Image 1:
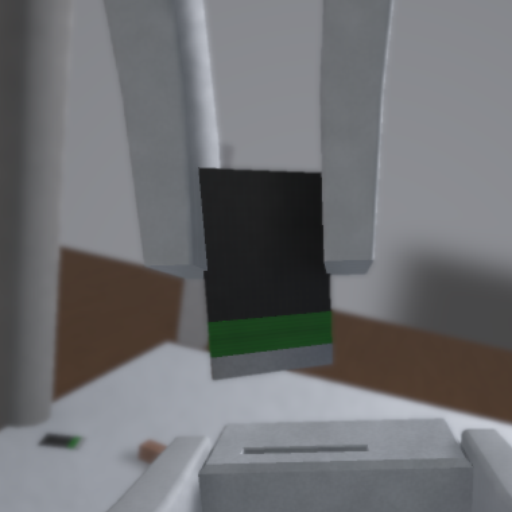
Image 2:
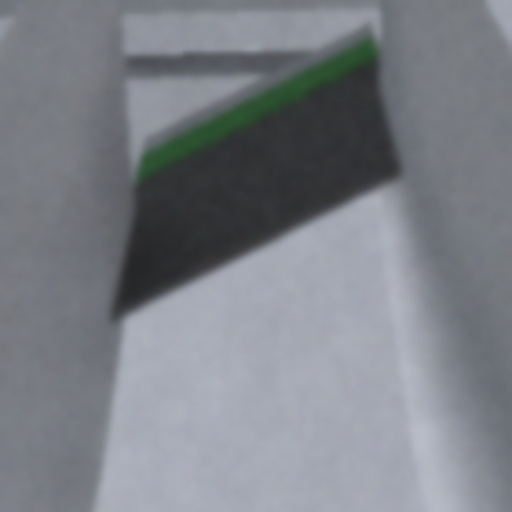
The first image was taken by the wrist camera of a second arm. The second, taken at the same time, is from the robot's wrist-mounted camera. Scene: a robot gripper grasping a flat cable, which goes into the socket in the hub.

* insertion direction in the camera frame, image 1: [0.03, 0.96, 0.28]
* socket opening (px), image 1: (304, 449)

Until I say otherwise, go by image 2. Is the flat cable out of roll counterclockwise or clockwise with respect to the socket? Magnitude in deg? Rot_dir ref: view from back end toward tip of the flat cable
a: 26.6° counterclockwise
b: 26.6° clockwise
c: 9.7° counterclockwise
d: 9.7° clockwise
a

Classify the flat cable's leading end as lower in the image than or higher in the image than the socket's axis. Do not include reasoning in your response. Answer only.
higher

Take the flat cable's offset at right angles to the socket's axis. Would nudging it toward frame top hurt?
Yes

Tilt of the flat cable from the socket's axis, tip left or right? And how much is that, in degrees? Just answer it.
right, 0.5°
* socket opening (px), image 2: (216, 63)

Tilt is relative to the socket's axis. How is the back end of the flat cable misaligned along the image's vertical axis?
Tilted down

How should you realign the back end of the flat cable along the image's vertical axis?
Tilt it up

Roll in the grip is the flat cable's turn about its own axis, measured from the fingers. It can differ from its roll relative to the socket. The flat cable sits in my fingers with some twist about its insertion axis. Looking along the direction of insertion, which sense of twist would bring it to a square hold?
Clockwise

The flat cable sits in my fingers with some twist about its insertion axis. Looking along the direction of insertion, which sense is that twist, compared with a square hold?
Counterclockwise
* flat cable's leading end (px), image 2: (259, 86)
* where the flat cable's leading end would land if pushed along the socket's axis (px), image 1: (280, 454)
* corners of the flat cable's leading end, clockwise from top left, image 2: (144, 138), (369, 21), (376, 33), (151, 149)
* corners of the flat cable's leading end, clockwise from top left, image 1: (211, 379), (330, 362), (333, 364), (213, 380)
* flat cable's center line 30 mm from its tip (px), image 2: (254, 221)
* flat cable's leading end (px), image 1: (275, 371)
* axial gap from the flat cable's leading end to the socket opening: 16.5 mm
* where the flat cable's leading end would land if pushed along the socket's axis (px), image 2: (260, 41)
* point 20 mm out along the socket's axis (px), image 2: (208, 122)
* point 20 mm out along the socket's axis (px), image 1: (299, 348)
